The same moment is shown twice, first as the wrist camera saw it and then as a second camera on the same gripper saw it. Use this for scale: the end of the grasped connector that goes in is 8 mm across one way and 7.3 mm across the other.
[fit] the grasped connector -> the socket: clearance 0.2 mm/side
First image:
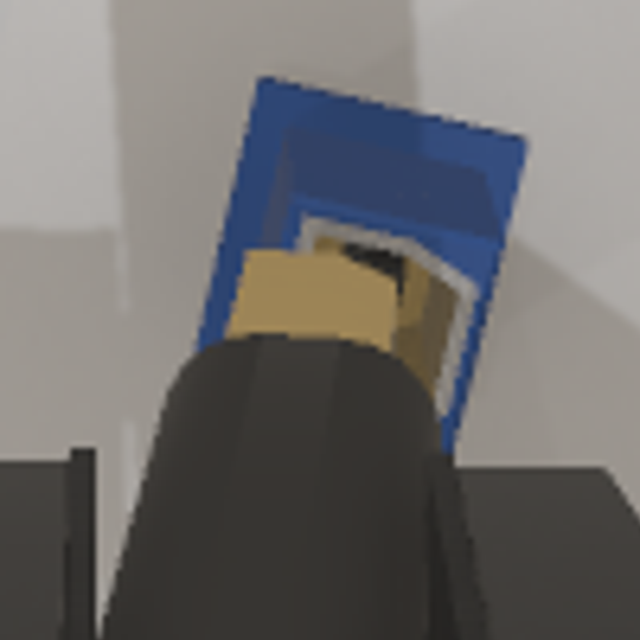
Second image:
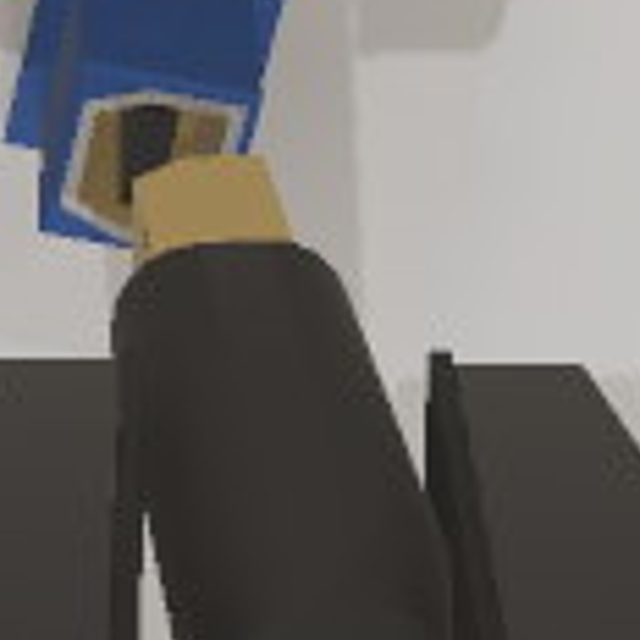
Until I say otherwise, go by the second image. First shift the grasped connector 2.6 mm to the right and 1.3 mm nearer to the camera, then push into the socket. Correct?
No. That move goes the wrong way. Swing the grasped connector's back end 6 deg to the left and 5 deg further from the camera, pivoting on its tip. Roll it 12 deg clockwise, as seen from its back end. Shift the grasped connector 2.6 mm to the left and 1.3 mm nearer to the camera. Then push it straight in.
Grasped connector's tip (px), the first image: (322, 329)
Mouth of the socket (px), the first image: (372, 330)
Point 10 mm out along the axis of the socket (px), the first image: (382, 401)
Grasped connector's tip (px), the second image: (197, 219)
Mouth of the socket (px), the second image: (150, 167)
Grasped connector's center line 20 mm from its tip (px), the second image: (253, 405)
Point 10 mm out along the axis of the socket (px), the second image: (153, 264)
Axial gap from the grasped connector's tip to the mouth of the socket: 3.6 mm
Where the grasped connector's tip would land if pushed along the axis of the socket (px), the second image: (195, 186)
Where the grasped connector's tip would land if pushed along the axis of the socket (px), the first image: (320, 305)

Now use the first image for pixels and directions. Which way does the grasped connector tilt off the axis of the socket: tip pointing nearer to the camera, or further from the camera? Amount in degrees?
4 deg nearer

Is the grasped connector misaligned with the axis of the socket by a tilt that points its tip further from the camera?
No
